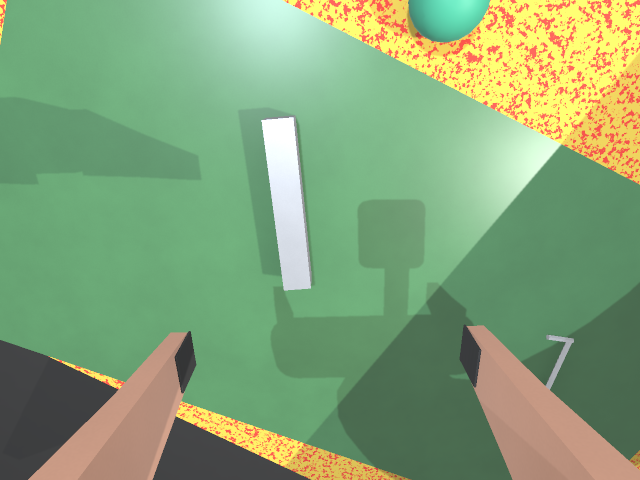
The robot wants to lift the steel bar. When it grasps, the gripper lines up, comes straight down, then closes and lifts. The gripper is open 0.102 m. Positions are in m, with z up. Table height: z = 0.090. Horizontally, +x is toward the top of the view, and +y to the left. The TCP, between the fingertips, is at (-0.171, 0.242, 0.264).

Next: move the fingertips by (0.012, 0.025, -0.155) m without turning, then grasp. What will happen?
It's held firmly, and lifts cleanly.

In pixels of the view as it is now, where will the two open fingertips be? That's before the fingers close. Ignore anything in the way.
(220, 206) and (358, 202)

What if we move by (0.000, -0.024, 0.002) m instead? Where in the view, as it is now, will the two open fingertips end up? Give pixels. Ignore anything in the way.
(257, 350) and (528, 344)

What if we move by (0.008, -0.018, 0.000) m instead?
(239, 329) and (512, 323)
